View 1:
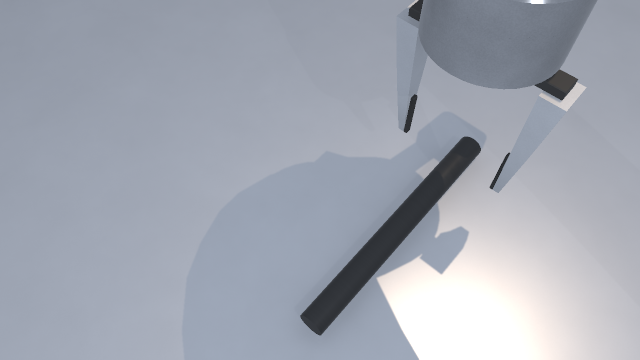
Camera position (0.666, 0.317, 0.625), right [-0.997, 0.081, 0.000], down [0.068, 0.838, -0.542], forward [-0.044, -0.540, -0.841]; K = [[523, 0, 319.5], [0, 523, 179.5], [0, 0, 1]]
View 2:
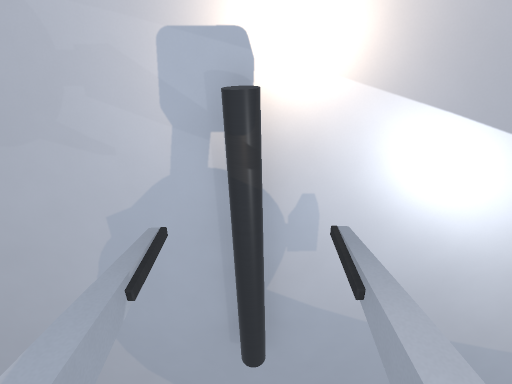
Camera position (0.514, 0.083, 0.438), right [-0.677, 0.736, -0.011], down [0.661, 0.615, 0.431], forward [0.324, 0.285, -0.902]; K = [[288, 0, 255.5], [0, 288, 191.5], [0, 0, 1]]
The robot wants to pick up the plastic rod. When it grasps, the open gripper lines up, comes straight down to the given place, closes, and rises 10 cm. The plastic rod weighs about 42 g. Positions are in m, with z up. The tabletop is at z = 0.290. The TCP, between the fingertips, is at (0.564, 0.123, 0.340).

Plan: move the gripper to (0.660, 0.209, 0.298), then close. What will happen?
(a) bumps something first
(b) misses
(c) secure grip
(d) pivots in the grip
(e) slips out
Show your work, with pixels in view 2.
Open fingertips: (204, 347) and (295, 347)
Their height above the table: 0.008 m
Way in: clear.
The fingers overlap it by 0.010 m from their tips.
Width at the pads: 0.017 m
Once gripped, the pads press on it head-on.
Weight: about 42 g
Center of mass: (248, 252), 0.086 m horizontally from the middle of where it's gripped
The pads can hold that.
Answer: c
